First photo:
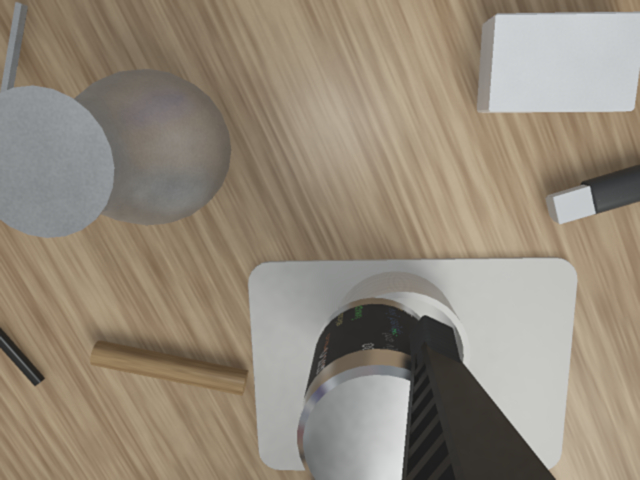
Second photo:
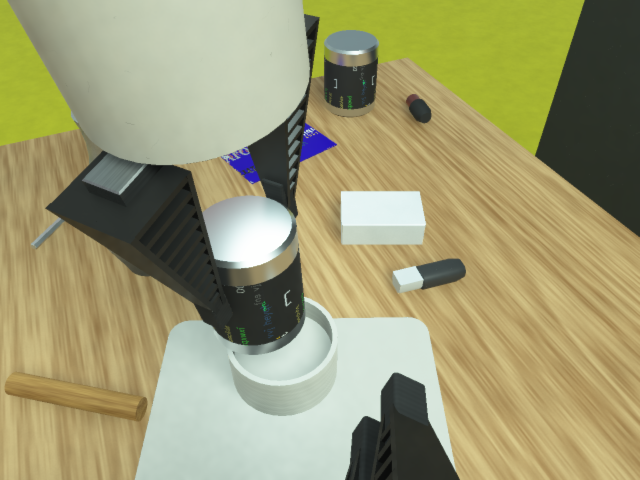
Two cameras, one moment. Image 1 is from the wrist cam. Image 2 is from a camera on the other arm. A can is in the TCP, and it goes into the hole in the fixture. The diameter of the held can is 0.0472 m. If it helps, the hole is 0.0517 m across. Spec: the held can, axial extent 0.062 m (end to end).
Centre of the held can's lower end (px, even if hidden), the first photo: (374, 352)
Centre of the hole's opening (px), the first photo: (400, 356)
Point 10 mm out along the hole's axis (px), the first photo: (403, 368)
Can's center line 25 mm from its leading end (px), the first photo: (376, 382)
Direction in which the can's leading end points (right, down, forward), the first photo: [0.08, -0.21, 0.97]
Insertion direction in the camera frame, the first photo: [0.05, -0.23, 0.97]
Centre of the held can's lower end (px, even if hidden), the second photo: (259, 318)
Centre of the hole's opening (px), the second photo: (281, 336)
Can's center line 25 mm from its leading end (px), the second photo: (253, 285)
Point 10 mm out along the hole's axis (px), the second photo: (280, 324)
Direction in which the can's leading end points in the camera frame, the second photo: [0.05, 0.74, 0.67]
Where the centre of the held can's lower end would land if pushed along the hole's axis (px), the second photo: (260, 327)
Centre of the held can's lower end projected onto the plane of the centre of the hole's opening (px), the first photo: (373, 344)
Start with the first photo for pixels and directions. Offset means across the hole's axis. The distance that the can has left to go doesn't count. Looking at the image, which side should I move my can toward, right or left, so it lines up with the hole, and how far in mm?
Right, 10.1 mm
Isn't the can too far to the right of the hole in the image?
No
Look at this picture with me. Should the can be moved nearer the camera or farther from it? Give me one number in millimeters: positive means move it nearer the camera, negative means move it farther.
-7.5 mm
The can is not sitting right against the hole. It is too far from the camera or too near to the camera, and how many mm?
Too near to the camera, by 7.5 mm.
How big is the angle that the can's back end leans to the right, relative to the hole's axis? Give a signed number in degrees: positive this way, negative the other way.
-2
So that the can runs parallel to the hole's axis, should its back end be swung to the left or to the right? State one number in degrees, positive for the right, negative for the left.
+2
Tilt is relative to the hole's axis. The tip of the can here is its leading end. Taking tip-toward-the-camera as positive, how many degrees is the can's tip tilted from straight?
-2 degrees
